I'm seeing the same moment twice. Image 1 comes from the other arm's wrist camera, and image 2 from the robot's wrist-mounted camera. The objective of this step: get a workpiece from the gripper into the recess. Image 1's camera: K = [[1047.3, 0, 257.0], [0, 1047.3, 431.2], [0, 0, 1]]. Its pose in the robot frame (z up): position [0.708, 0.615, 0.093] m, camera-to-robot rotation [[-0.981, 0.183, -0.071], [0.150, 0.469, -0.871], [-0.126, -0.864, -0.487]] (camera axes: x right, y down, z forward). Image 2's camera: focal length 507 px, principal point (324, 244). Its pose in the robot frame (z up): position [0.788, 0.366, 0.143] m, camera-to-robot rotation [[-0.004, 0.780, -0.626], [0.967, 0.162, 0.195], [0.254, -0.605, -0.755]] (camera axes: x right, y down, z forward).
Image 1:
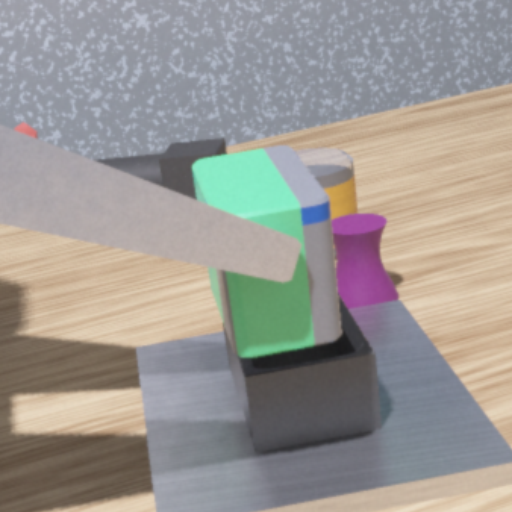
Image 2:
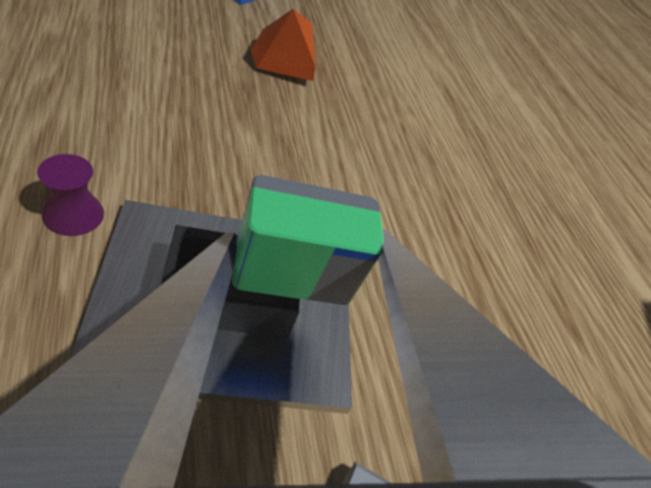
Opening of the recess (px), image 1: (291, 323)
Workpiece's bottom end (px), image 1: (272, 311)
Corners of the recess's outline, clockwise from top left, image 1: (232, 301), (321, 285), (358, 349), (256, 367)
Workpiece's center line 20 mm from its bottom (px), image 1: (262, 229)
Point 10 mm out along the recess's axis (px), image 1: (286, 286)
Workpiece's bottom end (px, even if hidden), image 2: (293, 270)
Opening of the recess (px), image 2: (235, 266)
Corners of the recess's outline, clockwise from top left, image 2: (182, 231), (294, 249), (291, 303), (170, 285)
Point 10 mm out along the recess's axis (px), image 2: (239, 250)
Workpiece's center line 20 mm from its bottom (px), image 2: (308, 235)
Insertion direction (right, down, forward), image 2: [-0.25, 0.60, 0.75]
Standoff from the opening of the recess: 12.4 mm
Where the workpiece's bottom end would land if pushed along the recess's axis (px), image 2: (286, 288)
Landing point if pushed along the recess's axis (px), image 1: (278, 359)

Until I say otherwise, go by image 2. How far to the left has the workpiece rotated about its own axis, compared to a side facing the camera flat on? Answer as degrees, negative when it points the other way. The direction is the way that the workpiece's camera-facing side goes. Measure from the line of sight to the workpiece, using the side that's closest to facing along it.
-18

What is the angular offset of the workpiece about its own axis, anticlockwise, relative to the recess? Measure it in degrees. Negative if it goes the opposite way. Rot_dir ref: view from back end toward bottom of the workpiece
1

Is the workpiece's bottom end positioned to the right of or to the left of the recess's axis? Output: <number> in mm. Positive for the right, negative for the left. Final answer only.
20.4

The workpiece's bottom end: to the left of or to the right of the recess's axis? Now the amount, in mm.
20.4 mm right

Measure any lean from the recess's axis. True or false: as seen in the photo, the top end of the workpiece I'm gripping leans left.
False

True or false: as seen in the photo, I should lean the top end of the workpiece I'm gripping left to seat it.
True

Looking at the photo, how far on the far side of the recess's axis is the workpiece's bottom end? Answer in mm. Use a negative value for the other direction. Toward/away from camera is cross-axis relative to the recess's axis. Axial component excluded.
-3.6

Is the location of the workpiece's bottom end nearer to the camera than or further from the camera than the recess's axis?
Nearer
